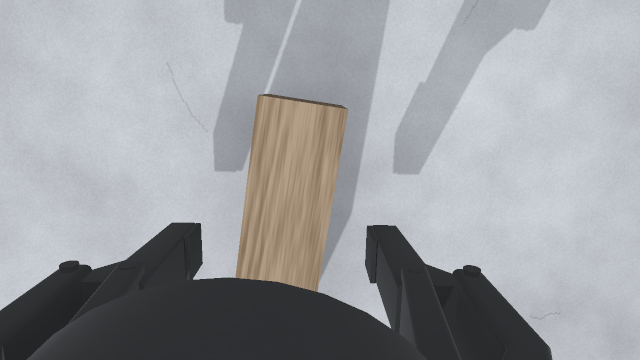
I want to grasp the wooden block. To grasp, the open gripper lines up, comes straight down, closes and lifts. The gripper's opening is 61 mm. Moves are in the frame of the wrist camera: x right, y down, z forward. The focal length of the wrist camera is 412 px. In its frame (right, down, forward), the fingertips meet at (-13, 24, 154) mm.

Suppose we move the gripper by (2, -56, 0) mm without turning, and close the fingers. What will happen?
It's held firmly, and lifts cleanly.

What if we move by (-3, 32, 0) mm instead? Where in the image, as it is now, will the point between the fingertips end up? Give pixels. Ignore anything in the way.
(275, 330)

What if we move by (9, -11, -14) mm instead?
(308, 219)

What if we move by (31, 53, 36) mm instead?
(358, 347)

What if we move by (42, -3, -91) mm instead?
(504, 319)

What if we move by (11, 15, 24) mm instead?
(315, 269)
